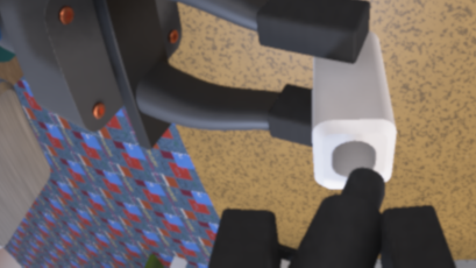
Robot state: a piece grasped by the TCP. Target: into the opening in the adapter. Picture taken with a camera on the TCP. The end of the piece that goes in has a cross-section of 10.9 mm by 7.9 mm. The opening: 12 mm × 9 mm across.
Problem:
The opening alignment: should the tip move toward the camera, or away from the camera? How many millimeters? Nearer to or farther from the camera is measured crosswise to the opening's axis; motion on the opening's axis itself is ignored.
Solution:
4.2 mm toward
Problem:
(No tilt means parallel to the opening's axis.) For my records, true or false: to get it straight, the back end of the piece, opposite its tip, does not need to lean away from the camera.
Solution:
False
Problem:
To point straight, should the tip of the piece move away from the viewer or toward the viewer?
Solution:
toward
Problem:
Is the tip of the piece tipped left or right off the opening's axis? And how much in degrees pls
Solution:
21.2° right
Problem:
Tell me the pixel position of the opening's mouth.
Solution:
(353, 160)
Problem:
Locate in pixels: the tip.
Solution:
(367, 184)
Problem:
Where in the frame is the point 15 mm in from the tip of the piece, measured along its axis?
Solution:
(345, 238)
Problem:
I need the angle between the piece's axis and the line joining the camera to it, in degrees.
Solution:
50.8
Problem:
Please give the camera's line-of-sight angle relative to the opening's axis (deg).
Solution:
50.4
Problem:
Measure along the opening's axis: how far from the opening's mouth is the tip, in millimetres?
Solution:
3.7 mm
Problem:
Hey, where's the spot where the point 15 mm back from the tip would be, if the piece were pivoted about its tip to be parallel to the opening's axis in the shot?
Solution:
(375, 243)
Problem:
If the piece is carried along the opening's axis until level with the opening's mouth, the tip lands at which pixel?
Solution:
(366, 170)
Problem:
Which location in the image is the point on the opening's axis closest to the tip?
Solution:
(354, 173)
